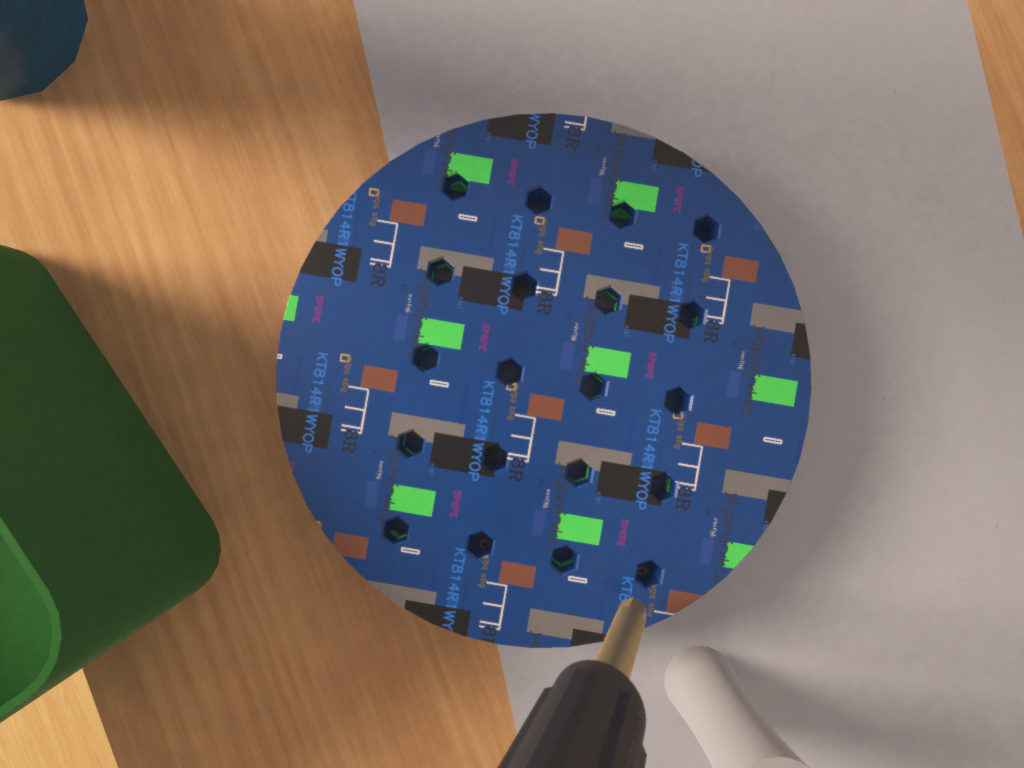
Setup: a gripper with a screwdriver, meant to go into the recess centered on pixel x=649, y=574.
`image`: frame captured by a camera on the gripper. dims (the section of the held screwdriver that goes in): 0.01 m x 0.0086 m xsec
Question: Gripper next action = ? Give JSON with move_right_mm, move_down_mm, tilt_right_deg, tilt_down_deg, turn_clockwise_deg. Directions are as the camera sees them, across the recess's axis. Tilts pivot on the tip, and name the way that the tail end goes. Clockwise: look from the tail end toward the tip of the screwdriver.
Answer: {"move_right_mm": 8.8, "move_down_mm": -8.6, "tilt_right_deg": 21, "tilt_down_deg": 3, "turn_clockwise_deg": 10}
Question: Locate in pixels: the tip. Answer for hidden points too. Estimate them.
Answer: x=633, y=610
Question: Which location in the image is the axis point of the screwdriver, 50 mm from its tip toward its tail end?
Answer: x=608, y=678
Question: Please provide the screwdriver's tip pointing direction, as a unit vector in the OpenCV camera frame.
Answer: [0.36, 0.06, 0.93]
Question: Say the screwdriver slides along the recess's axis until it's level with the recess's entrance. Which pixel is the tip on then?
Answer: x=626, y=597
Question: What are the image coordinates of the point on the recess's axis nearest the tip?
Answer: x=658, y=586
